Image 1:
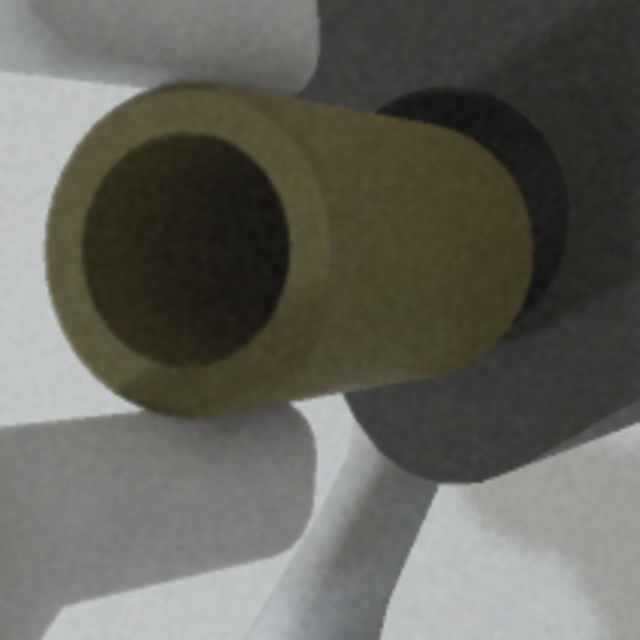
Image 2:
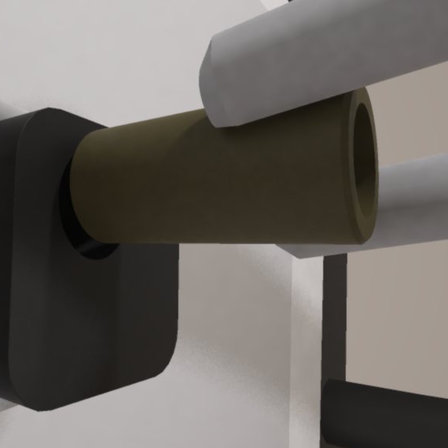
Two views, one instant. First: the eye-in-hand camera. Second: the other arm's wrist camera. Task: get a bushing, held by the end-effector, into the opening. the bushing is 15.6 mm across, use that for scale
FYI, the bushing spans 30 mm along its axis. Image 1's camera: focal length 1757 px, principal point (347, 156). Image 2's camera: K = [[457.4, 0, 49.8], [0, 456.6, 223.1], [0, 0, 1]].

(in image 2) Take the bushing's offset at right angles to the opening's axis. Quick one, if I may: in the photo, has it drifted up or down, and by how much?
Up, 2.2 mm
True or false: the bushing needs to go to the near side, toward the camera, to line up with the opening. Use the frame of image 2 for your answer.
False
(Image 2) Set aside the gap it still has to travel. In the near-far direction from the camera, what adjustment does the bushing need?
Move it farther from the camera.
